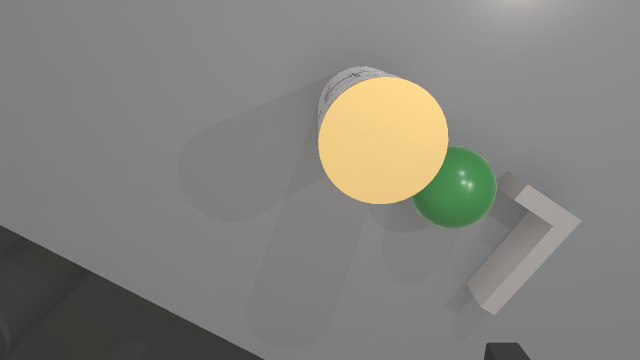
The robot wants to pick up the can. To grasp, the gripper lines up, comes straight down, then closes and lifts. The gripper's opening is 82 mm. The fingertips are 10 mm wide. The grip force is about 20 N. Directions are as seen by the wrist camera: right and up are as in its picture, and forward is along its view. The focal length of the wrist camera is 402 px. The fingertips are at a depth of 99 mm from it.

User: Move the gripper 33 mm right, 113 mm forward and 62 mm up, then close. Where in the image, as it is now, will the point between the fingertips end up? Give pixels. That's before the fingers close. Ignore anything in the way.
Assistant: [380, 144]

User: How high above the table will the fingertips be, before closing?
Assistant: 115 mm

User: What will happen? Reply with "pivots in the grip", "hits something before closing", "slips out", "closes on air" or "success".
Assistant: success

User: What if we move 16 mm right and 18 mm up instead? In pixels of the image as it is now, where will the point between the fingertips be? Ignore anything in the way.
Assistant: [384, 283]

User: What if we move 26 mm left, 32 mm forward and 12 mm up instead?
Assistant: [239, 278]
